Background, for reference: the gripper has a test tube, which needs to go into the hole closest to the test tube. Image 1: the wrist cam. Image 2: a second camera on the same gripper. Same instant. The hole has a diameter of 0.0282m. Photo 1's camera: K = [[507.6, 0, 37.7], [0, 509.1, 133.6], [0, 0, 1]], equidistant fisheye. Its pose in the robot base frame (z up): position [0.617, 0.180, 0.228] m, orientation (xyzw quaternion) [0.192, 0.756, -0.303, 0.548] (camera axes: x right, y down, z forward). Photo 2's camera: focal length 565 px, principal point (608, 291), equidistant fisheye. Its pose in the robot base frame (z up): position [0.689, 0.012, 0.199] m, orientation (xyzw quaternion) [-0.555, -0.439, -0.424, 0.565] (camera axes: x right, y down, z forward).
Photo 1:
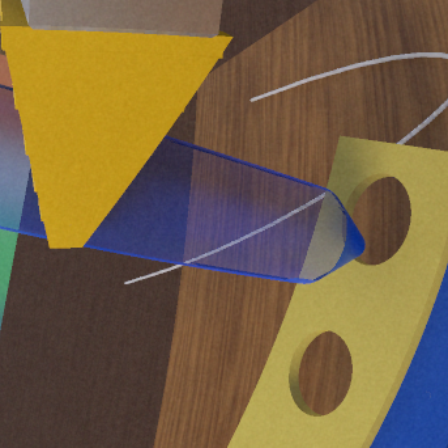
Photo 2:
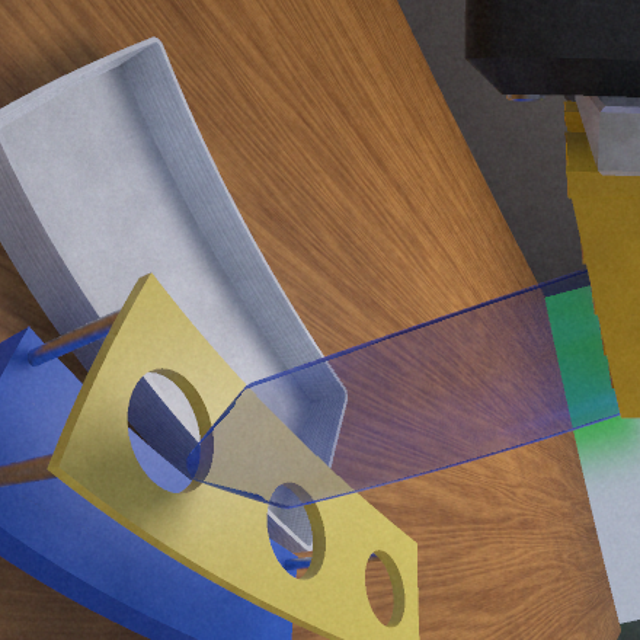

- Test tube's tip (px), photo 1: (356, 245)
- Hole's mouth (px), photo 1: (374, 219)
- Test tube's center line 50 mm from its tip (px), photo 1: (245, 219)
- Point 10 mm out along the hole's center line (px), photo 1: (355, 213)
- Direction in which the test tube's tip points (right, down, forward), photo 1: [0.92, 0.26, 0.28]
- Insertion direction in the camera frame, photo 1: [0.94, 0.25, 0.22]
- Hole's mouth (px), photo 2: (173, 430)
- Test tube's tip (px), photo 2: (196, 467)
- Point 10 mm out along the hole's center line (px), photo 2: (202, 423)
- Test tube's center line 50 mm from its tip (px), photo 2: (373, 414)
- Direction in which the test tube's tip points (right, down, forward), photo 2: [-0.95, 0.31, -0.03]
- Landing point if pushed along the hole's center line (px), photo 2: (195, 467)
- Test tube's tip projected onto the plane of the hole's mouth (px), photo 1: (357, 246)
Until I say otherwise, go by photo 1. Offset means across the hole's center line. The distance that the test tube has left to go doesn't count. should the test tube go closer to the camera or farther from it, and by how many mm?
closer to the camera, 4.4 mm
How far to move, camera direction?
4.4 mm toward the camera.
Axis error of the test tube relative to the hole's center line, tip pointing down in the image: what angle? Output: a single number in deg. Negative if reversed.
1
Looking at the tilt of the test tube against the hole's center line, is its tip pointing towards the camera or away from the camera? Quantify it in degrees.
Away, 4 deg
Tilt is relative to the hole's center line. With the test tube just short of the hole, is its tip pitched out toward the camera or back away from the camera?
Back away from the camera
